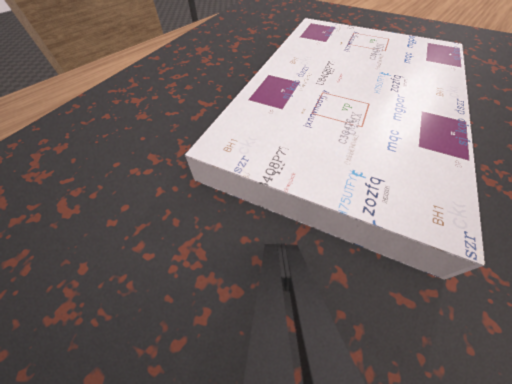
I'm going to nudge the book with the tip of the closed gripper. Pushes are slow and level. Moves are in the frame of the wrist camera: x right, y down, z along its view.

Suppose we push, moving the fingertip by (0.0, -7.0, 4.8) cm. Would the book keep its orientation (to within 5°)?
No

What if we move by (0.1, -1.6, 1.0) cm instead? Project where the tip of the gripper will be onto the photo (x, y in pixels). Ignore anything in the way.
(279, 213)

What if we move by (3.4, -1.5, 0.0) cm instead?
(351, 218)

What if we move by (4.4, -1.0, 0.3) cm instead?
(368, 228)

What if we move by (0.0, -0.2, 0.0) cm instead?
(280, 245)

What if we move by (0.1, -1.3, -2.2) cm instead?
(290, 230)
